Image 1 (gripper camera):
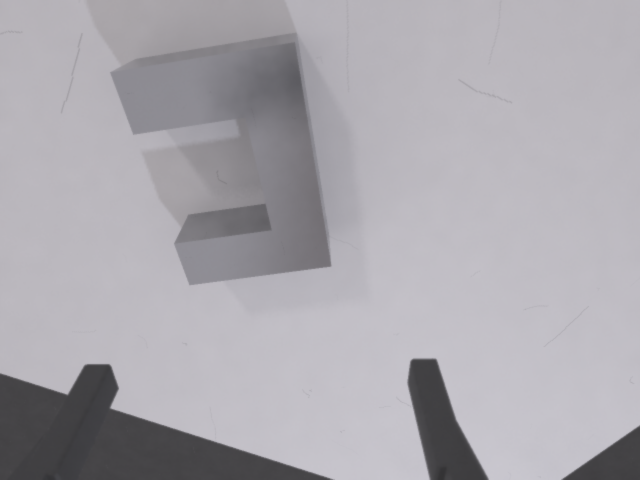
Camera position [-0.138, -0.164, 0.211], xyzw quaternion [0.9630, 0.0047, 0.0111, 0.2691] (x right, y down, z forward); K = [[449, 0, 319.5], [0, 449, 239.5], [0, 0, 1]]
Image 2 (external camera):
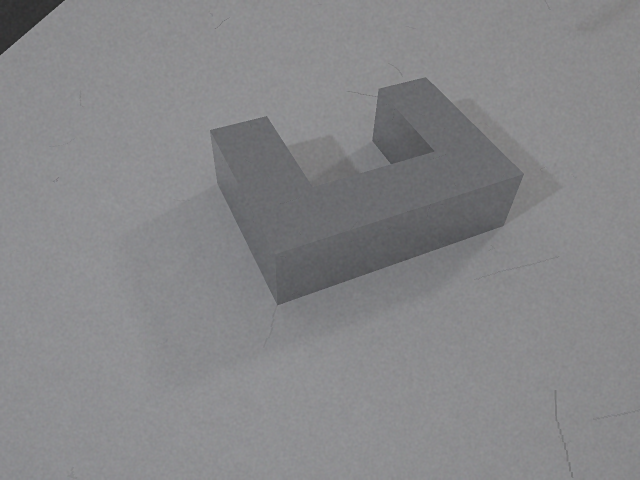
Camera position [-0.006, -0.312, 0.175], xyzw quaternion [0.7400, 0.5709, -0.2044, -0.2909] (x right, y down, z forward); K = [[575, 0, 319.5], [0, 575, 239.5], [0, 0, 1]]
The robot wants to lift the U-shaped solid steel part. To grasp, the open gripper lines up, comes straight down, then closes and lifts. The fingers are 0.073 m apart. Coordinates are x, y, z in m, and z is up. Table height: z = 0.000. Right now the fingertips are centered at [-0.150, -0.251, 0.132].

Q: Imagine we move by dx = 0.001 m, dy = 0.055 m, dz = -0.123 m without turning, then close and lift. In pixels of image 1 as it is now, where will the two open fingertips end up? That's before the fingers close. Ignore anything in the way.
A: [198, 57] and [372, 56]

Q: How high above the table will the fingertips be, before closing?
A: 0.009 m

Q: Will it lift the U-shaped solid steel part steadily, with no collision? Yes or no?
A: No

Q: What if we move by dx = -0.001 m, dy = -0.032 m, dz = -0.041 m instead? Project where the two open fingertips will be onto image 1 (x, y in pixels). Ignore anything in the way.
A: [172, 349] and [373, 346]
